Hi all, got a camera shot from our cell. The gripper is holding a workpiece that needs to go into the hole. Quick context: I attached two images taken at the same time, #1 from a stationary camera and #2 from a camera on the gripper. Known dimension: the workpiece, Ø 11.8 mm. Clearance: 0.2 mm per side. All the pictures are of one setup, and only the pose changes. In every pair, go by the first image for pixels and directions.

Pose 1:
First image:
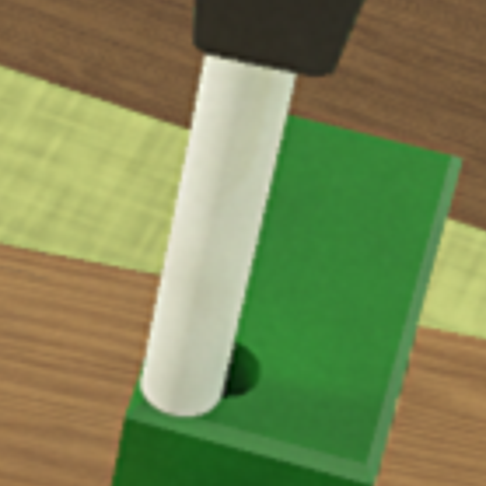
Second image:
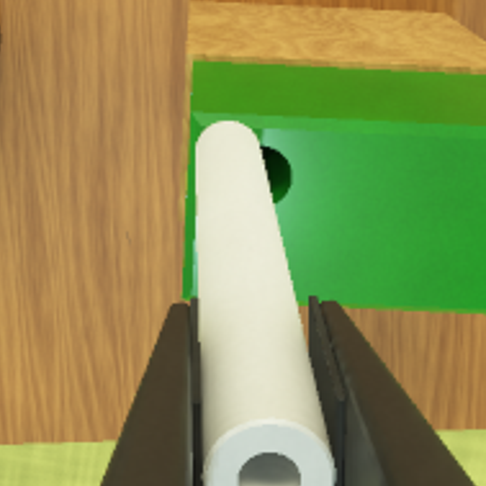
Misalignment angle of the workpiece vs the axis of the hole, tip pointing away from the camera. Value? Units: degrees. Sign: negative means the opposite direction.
-1
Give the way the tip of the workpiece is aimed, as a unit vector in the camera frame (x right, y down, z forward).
[-0.03, 0.64, 0.77]

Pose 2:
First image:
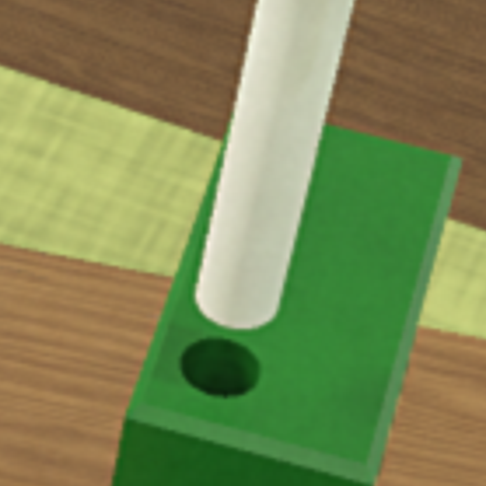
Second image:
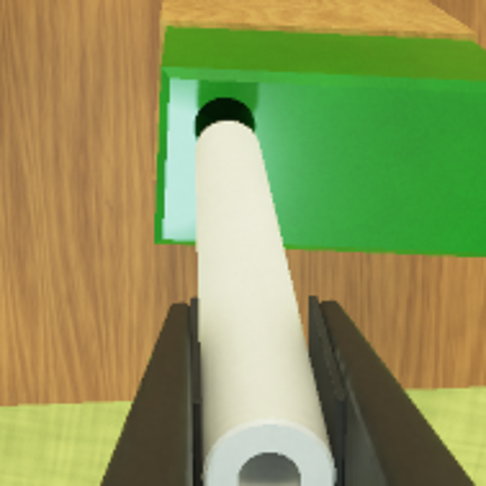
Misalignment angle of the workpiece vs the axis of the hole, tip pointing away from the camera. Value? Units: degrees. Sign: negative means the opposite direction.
0
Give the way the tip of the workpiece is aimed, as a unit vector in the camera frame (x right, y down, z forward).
[-0.03, 0.63, 0.77]

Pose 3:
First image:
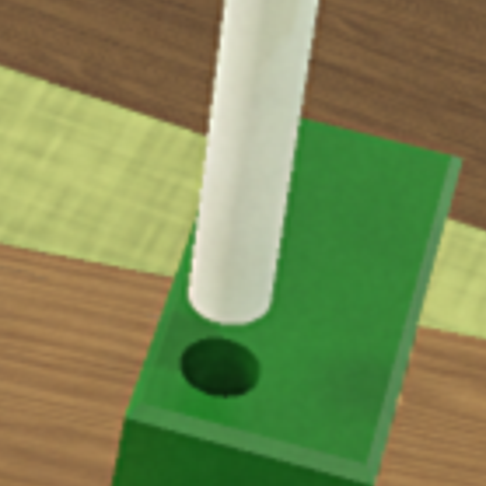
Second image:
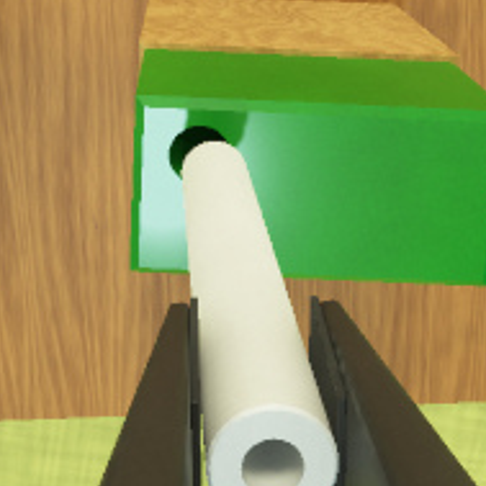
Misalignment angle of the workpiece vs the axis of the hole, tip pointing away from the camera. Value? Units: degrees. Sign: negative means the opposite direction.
-2
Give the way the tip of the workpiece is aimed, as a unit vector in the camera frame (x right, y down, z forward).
[0.02, 0.67, 0.74]
